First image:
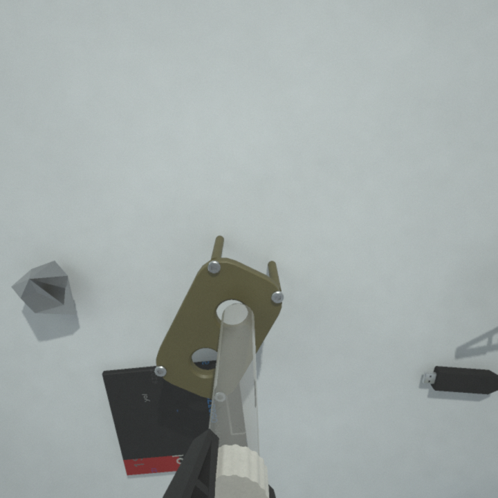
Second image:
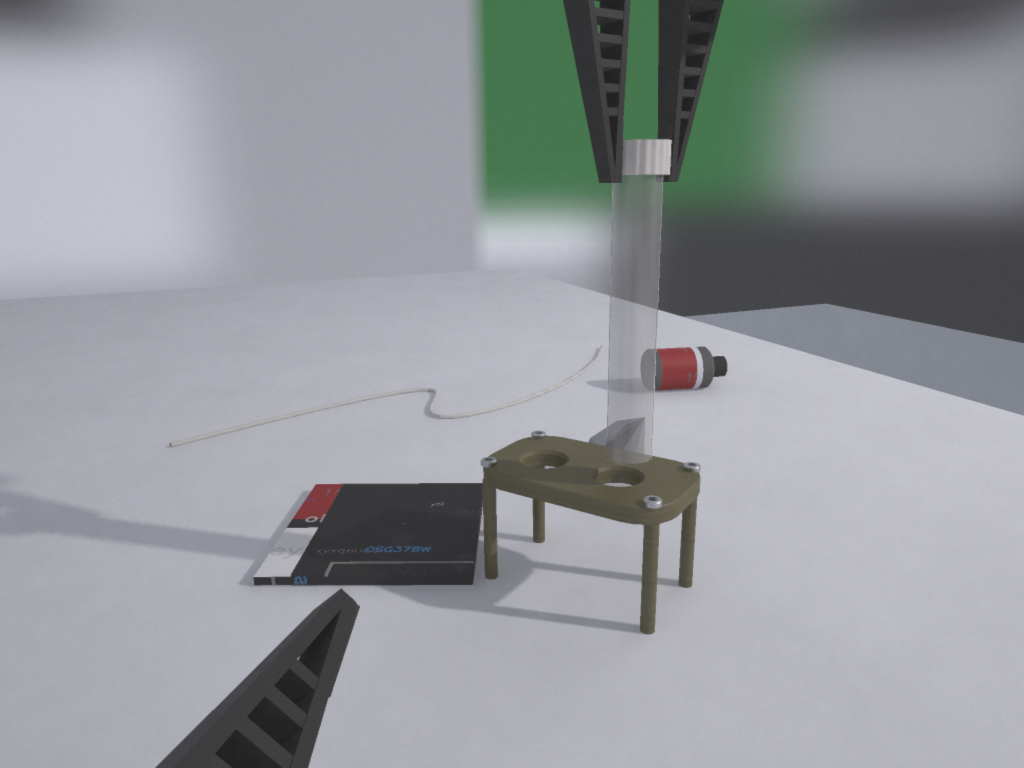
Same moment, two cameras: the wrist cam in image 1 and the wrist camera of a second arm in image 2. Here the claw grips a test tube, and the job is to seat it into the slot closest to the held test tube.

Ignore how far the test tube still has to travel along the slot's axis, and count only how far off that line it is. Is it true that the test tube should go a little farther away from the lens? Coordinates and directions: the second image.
Yes
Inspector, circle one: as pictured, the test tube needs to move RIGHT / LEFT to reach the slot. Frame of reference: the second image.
Left
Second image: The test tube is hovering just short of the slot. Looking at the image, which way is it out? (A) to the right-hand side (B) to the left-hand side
A
